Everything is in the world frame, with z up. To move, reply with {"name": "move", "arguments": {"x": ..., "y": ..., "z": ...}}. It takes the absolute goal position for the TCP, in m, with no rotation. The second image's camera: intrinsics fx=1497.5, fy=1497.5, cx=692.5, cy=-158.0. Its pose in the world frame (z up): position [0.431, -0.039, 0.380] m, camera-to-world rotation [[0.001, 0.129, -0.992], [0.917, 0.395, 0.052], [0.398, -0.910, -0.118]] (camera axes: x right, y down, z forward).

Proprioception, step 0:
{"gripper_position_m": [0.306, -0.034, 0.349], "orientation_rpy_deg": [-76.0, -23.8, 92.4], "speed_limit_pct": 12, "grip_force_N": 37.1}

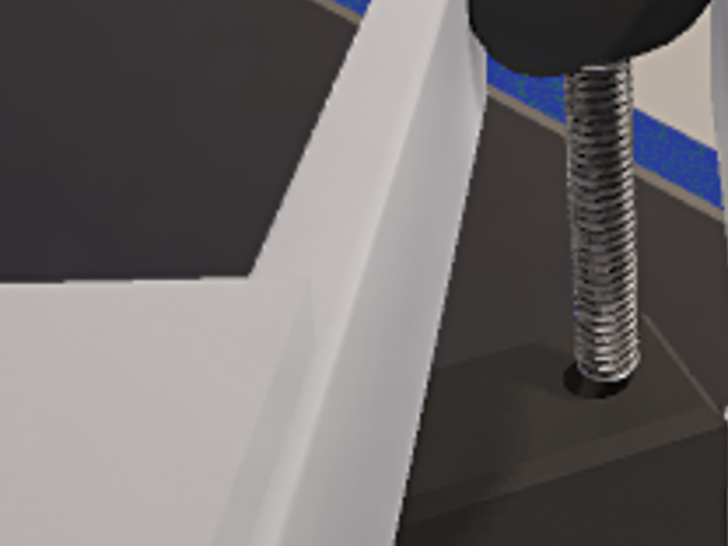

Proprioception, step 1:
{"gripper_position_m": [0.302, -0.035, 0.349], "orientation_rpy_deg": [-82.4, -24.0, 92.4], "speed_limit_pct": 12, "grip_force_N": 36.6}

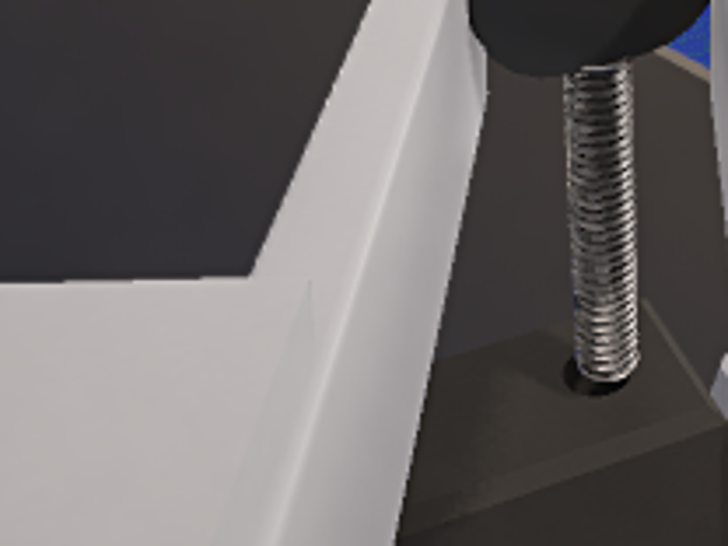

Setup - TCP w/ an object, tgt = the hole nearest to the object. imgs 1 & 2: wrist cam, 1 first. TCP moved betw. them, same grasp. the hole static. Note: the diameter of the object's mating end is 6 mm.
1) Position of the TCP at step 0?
[0.306, -0.034, 0.349]
